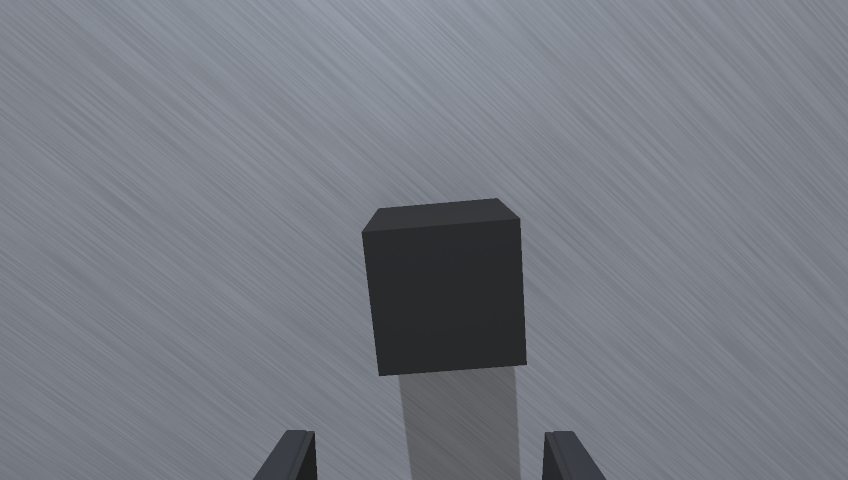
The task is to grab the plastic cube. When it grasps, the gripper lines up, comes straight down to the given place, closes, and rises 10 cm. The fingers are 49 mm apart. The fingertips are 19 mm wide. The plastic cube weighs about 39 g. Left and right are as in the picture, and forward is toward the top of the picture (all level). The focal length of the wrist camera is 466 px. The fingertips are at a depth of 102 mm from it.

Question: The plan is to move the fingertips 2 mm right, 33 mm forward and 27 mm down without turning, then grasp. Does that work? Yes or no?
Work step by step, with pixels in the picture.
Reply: Open fingertips: (345, 286) and (533, 286)
Their height above the table: 21 mm
Way in: clear.
The fingers overlap it by 15 mm from their tips.
Width at the pads: 35 mm
Once gripped, the pads press on it head-on.
Weight: about 39 g
Center of mass: (444, 277), 1 mm horizontally from the middle of where it's gripped
The pads can hold that.
Answer: Yes

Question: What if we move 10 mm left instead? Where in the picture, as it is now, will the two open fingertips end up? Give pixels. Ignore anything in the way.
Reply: (273, 467) and (497, 468)

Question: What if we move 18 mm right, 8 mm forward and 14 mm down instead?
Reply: (401, 398) and (603, 399)

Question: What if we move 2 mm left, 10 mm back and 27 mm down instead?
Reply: (336, 432) and (511, 433)
